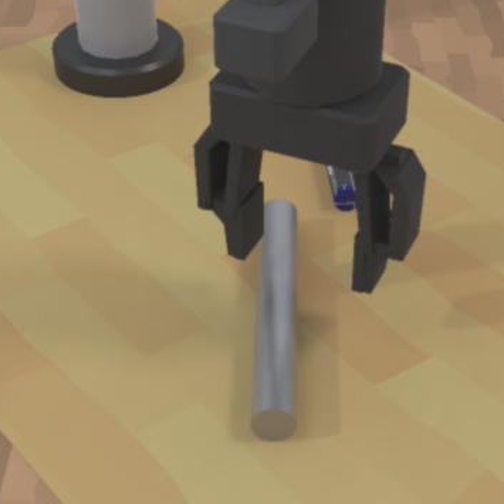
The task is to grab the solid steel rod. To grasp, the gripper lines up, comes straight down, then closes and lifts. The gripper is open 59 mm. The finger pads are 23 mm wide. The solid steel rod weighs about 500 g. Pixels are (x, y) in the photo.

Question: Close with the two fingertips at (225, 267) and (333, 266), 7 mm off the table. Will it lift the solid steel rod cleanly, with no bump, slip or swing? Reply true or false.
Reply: true
